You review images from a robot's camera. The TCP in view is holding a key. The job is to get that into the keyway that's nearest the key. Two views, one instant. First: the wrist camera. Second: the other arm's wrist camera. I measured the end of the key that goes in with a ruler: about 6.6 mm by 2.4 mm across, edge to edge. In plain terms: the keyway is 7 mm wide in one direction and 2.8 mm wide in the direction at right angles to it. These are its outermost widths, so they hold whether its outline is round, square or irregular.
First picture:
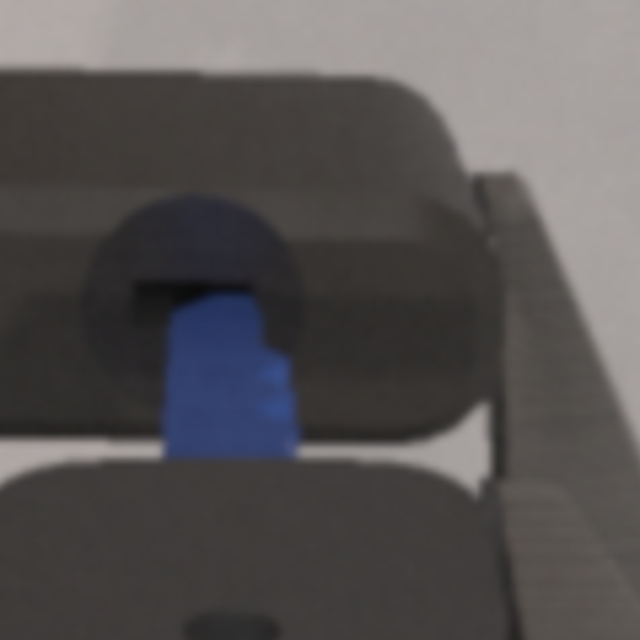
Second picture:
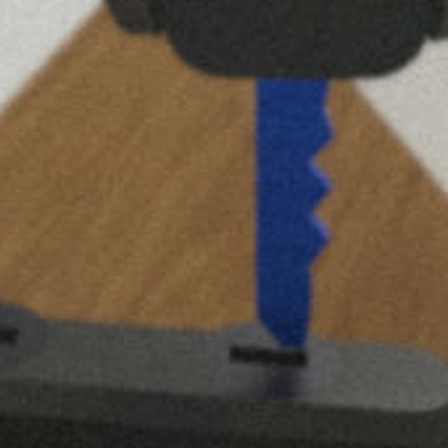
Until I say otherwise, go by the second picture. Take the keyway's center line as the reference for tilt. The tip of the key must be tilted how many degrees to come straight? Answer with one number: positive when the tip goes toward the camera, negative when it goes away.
-2°

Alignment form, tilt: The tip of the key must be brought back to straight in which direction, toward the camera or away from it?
The tip must be brought back 2° away from the camera.

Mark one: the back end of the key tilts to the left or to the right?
left

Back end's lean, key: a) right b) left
b

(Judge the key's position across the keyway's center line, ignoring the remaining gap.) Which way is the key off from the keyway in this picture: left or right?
right

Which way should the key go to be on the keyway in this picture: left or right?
left

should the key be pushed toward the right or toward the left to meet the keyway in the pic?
toward the left
